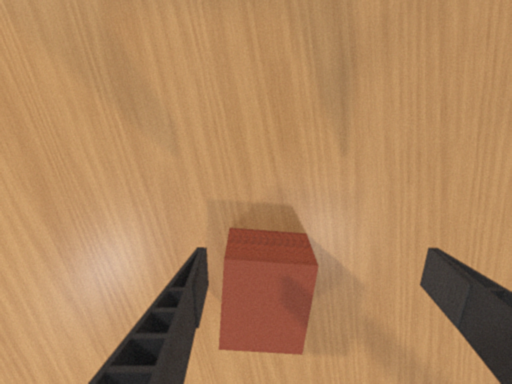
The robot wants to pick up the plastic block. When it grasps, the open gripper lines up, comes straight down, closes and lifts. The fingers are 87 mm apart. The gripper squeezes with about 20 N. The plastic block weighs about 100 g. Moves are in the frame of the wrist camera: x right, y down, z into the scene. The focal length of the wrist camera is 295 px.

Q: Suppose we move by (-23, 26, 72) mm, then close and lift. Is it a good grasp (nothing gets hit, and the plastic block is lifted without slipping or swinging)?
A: Yes

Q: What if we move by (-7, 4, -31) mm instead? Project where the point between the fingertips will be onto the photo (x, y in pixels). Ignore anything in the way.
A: (313, 305)

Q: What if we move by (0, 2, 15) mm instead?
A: (309, 262)

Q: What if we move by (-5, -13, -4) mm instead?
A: (306, 236)
